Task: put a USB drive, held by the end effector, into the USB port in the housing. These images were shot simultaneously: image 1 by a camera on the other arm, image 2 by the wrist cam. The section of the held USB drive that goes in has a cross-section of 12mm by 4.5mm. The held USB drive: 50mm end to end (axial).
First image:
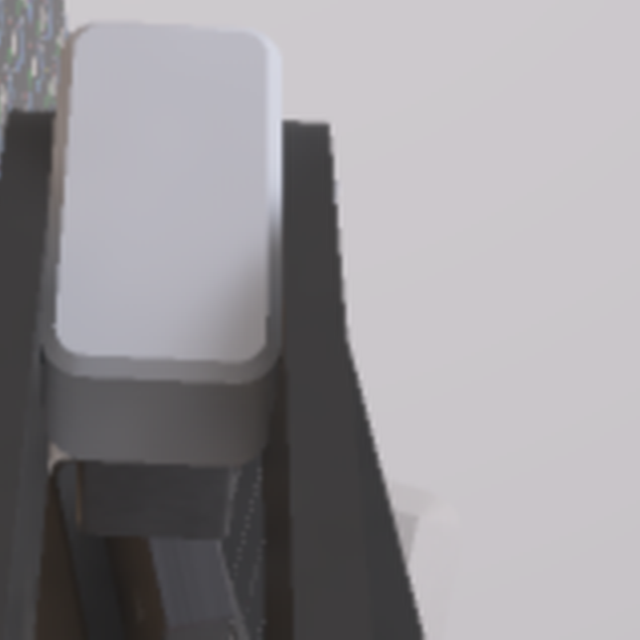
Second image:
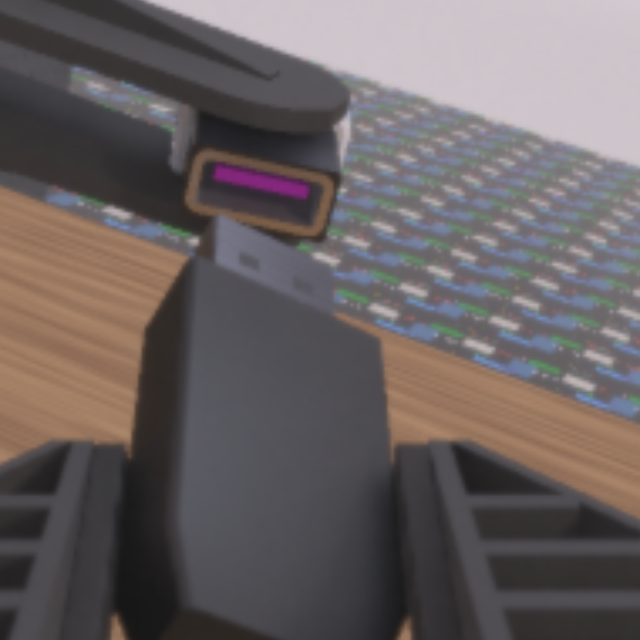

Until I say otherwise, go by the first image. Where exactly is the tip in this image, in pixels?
(178, 522)
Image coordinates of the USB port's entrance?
(158, 394)
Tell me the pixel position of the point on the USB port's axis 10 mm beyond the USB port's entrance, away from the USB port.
(155, 466)
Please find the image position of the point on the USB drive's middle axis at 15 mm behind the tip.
(141, 601)
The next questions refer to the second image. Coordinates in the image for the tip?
(264, 257)
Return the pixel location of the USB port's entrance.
(259, 193)
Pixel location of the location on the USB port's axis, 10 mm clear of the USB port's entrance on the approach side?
(259, 233)
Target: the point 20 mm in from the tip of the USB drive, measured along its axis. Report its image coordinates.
(262, 393)
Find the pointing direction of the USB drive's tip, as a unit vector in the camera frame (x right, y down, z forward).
[0.01, -0.58, 0.82]
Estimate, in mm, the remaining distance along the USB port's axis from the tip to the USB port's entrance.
18.7 mm
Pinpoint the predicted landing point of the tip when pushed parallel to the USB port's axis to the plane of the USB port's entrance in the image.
(263, 180)
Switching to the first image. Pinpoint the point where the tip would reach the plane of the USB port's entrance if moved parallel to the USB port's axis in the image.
(186, 395)
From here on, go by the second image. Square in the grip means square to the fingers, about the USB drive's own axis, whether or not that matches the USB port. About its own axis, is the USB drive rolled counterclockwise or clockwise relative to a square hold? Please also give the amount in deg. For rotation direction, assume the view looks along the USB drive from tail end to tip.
28° clockwise
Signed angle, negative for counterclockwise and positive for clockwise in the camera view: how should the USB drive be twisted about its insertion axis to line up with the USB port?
-15°
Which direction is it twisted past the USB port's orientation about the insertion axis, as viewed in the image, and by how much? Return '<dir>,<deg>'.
clockwise,15
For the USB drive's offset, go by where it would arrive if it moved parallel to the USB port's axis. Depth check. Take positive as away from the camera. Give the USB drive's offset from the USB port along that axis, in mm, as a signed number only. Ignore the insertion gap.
-1.5
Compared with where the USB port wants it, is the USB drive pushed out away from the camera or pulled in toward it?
Pulled in
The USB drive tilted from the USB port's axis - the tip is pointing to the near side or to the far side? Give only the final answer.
Near side
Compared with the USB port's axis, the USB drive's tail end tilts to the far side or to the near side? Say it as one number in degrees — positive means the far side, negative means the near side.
8
